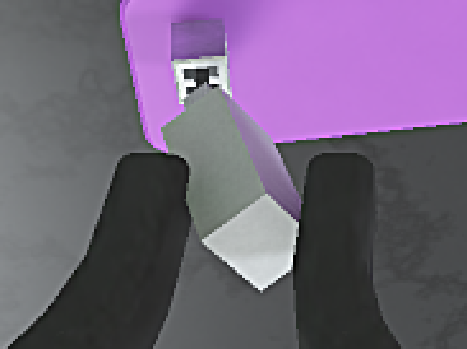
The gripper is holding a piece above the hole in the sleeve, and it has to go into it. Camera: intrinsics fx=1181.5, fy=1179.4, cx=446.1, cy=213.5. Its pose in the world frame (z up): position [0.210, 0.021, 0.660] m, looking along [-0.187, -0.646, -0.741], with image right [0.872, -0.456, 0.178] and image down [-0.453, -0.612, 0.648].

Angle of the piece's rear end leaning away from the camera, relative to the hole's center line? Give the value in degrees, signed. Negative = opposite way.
0
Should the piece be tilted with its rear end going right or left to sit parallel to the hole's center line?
Left
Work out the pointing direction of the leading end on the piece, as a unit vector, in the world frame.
[-0.17, 0.12, -0.98]
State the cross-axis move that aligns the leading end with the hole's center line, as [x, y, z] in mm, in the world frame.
[0.1, 0.1, 0.0]
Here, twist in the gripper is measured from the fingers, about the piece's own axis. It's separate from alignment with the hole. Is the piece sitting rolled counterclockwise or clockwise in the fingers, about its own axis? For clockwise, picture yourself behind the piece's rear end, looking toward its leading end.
Counterclockwise
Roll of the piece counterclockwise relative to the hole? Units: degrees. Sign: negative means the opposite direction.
+30
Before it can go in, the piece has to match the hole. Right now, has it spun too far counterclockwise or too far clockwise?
counterclockwise
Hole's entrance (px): [202, 82]
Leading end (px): [203, 99]
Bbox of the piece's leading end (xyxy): [181, 83, 224, 116]
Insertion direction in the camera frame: [-0.18, -0.65, 0.74]
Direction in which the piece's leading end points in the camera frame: [-0.38, -0.63, 0.68]
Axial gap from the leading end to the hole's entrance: 3.9 mm
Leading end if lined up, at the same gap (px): [203, 99]
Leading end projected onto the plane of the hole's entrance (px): [202, 82]
